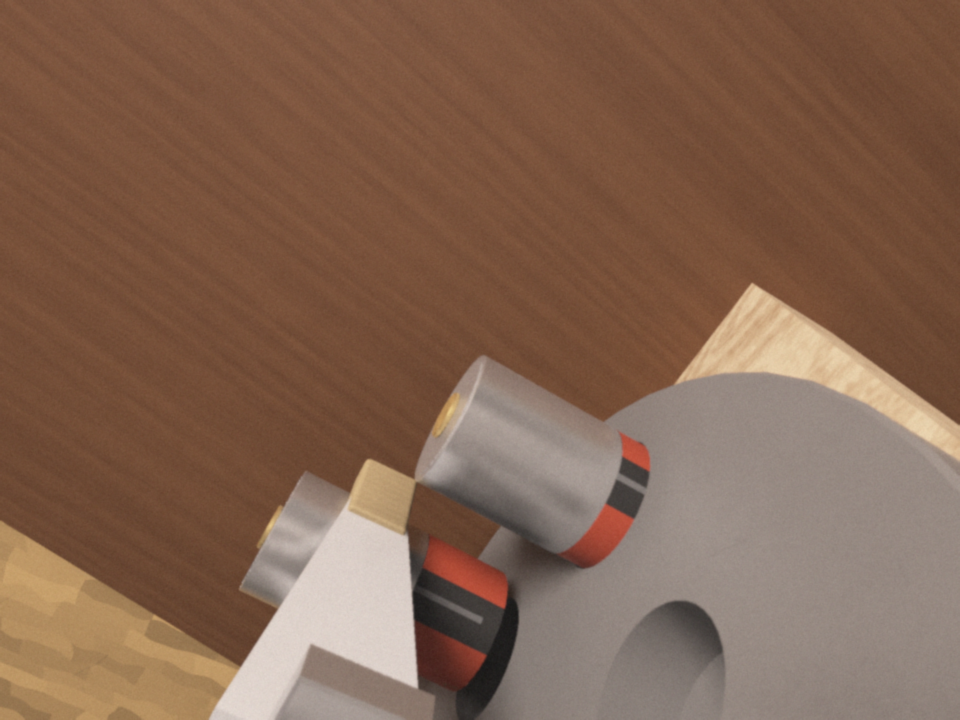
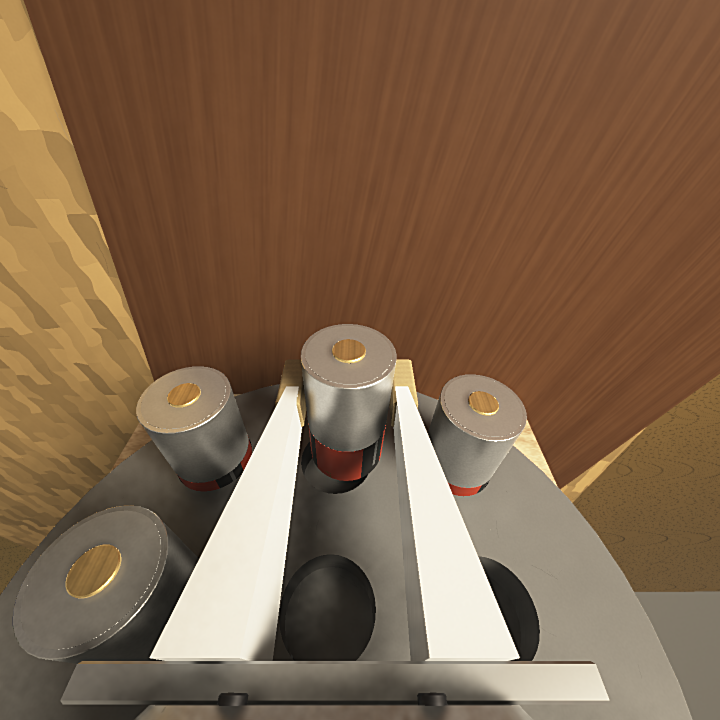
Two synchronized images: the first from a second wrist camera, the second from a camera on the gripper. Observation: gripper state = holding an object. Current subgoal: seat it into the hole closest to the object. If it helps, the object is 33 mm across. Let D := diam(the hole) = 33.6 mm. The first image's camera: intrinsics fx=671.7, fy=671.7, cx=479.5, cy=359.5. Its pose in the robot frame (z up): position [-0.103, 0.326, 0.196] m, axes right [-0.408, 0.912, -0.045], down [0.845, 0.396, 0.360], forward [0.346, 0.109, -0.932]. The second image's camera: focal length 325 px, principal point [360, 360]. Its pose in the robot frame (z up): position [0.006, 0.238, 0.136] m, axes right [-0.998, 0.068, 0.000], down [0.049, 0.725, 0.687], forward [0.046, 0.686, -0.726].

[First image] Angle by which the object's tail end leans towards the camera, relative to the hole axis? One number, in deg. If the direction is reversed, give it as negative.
0

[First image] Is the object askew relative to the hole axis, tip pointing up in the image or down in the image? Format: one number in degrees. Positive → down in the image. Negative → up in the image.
0

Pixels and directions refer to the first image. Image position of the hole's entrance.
[486, 657]

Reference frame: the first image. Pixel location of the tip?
[477, 629]

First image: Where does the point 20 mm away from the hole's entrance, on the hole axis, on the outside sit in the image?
[421, 625]

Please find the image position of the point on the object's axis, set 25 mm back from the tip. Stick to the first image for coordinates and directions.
[395, 589]

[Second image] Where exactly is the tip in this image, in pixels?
[346, 447]

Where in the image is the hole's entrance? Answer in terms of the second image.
[336, 459]

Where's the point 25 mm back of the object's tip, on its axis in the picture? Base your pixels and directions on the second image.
[347, 415]

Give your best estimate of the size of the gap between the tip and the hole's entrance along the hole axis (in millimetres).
5.8

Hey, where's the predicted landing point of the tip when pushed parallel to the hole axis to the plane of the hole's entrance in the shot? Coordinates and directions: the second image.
[346, 454]

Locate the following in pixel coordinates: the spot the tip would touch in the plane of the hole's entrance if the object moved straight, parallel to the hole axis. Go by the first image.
[495, 638]

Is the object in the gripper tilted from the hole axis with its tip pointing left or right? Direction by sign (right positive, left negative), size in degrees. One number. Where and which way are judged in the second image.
0
